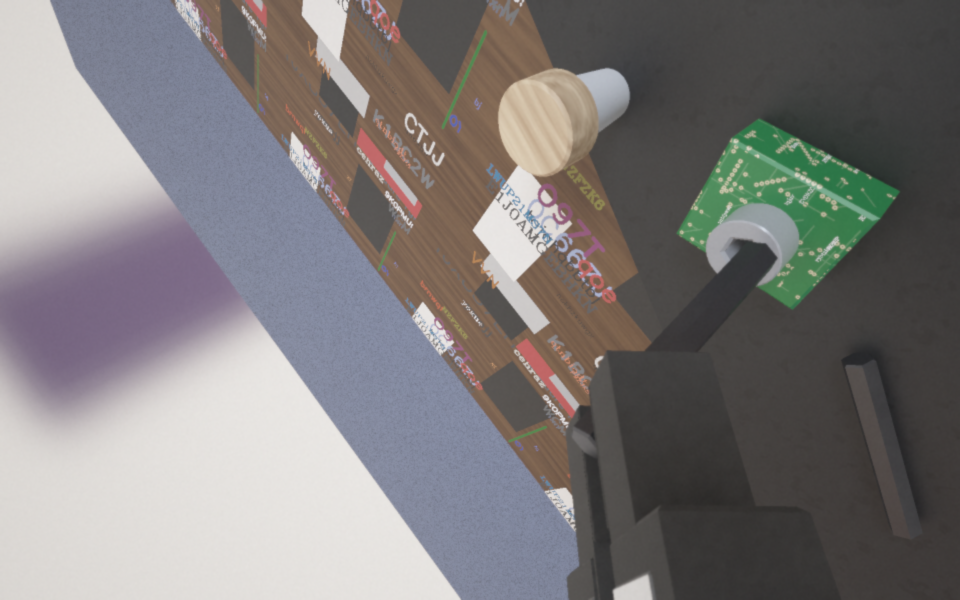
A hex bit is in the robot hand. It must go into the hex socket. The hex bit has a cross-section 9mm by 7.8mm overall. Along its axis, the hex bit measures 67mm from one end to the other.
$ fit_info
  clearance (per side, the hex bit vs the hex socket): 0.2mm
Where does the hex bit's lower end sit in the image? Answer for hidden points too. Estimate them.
(760, 254)
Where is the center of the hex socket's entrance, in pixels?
(741, 255)
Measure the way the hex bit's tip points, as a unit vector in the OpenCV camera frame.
[0.71, -0.60, 0.36]
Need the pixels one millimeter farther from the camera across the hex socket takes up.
3.3
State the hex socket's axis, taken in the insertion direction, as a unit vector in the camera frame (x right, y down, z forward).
[0.70, -0.48, 0.53]
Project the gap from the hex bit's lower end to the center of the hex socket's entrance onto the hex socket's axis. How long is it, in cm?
0.5 cm
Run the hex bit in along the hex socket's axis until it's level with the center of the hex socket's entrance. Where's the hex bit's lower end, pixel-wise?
(768, 245)
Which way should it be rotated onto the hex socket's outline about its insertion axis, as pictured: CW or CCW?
CW
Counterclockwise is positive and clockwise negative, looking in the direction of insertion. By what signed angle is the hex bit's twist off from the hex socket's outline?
+4.8°
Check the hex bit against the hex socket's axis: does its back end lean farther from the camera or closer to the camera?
farther
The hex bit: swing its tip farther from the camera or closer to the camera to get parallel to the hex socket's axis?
farther
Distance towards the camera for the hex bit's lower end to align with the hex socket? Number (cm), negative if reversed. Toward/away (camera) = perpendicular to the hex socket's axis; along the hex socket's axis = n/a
-0.7
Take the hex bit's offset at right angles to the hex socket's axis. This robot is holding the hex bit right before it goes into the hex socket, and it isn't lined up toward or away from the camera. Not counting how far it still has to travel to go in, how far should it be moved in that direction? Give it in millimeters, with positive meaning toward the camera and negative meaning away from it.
-7 mm
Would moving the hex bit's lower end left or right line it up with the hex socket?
left
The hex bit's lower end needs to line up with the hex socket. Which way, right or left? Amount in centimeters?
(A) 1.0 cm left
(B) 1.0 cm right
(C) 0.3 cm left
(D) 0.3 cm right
C
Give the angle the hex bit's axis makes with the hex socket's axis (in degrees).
11.8°
